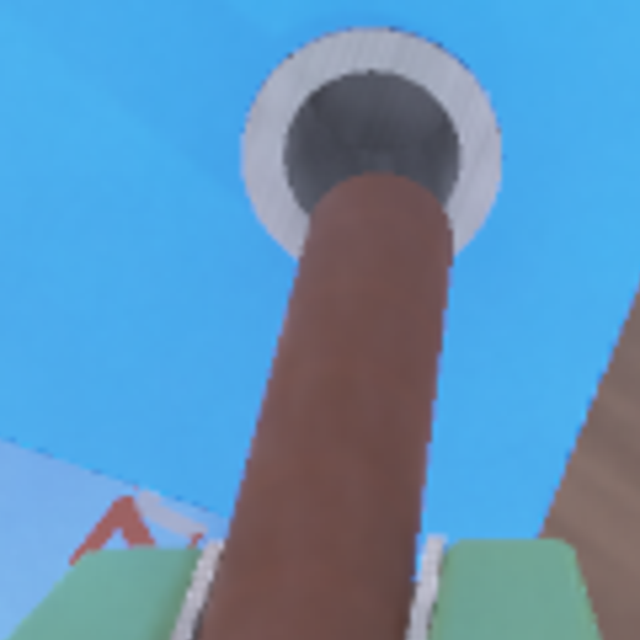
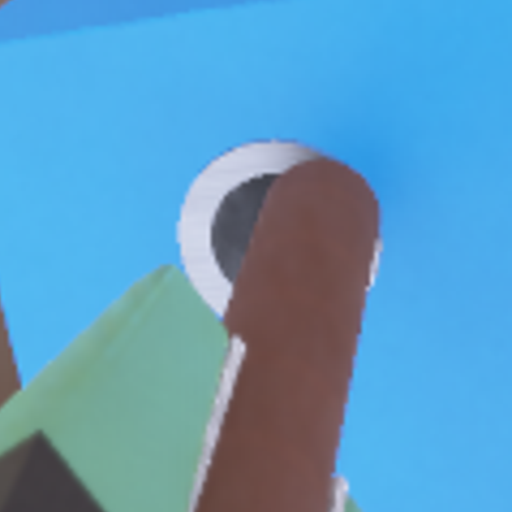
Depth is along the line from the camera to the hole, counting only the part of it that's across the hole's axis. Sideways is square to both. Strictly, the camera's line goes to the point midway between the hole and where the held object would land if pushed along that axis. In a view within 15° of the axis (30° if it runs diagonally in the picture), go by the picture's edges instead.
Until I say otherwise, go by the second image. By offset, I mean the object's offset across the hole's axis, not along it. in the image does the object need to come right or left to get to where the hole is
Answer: left

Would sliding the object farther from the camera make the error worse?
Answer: No

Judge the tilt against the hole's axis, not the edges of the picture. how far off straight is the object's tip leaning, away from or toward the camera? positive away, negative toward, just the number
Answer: +4°

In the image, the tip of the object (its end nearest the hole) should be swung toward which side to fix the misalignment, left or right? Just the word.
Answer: right

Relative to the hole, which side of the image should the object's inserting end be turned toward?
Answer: Right

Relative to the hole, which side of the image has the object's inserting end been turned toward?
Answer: Left
